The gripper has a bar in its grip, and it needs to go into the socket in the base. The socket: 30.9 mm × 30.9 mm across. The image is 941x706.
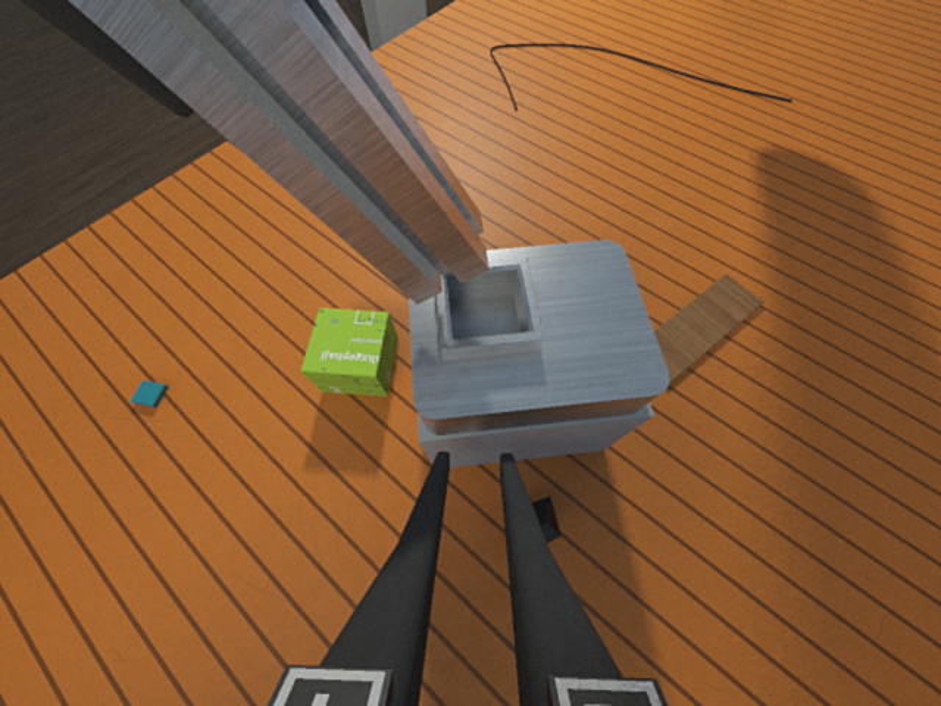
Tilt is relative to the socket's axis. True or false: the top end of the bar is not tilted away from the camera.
False
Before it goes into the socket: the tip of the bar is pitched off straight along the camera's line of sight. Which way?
Toward the lens
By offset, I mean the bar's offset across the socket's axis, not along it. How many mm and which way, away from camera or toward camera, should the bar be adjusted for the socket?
5.7 mm toward the camera.
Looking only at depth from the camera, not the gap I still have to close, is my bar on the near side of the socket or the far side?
It's on the far side.
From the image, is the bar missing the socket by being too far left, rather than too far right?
Yes
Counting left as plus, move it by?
-13.9 mm
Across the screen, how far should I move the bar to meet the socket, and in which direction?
13.9 mm to the right
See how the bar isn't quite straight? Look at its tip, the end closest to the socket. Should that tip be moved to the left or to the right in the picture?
Left
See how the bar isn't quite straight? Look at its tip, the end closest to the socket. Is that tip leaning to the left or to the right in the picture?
Right
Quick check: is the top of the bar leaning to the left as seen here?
Yes.
